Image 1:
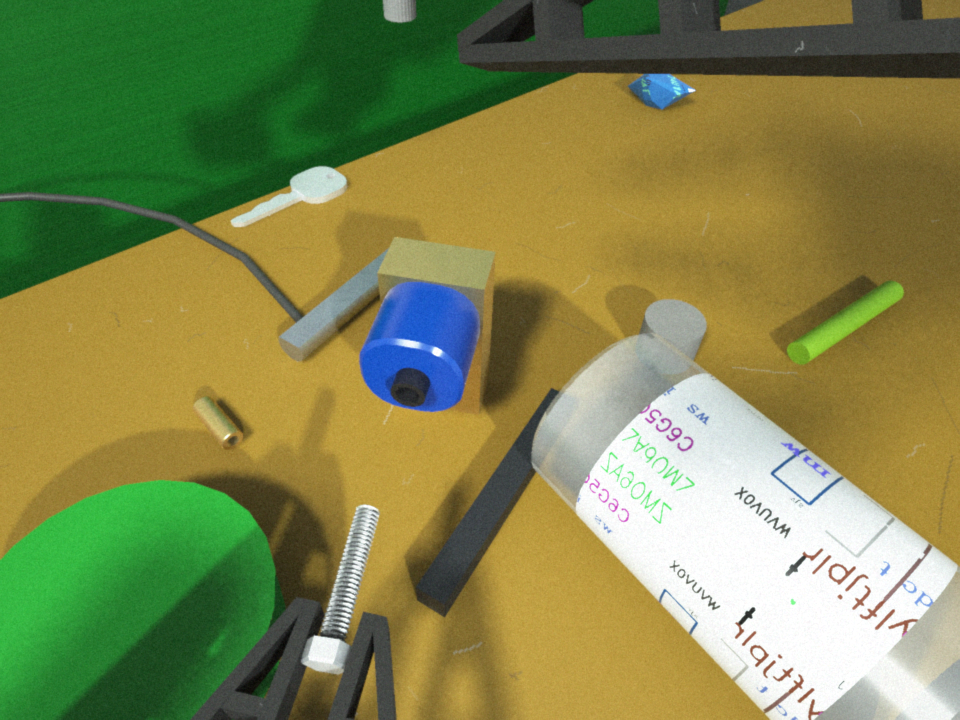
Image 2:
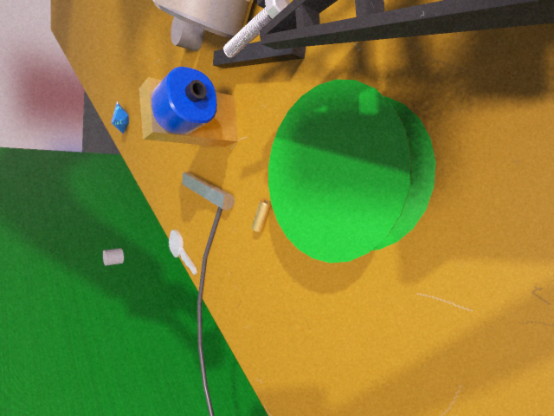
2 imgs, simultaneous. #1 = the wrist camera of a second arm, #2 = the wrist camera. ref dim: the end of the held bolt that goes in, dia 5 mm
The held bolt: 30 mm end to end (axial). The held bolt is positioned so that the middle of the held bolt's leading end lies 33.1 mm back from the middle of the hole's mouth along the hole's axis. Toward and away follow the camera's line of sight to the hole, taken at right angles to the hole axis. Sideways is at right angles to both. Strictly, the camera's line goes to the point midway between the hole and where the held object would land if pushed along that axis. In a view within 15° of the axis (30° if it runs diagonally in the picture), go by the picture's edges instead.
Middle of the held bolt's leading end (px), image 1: x=368, y=510
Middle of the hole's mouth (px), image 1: x=407, y=395
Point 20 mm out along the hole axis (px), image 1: x=382, y=464
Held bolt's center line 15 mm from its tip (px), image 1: x=347, y=583
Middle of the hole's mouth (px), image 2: x=198, y=89
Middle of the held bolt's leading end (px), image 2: x=228, y=51
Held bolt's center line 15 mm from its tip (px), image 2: x=253, y=29
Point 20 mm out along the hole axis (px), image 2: x=219, y=71
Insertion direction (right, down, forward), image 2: [-0.63, 0.04, 0.77]
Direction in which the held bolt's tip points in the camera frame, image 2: [-0.66, 0.10, 0.74]
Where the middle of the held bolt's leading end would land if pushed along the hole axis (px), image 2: x=190, y=84
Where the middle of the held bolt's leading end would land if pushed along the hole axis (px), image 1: x=412, y=386
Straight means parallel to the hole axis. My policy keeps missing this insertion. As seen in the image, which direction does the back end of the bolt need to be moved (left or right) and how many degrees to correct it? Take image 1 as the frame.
Left, 4 degrees
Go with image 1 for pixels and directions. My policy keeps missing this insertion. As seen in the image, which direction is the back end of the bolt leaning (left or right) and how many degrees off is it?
Right, 4 degrees
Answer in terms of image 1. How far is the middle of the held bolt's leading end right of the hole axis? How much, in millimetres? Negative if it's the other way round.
0.4
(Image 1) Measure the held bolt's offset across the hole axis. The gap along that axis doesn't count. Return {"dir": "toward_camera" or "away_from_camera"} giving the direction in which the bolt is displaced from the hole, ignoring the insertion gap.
{"dir": "toward_camera"}
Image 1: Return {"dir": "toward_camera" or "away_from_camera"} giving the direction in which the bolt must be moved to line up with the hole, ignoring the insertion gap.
{"dir": "away_from_camera"}
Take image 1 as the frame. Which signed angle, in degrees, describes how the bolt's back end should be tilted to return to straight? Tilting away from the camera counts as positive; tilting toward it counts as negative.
-2°
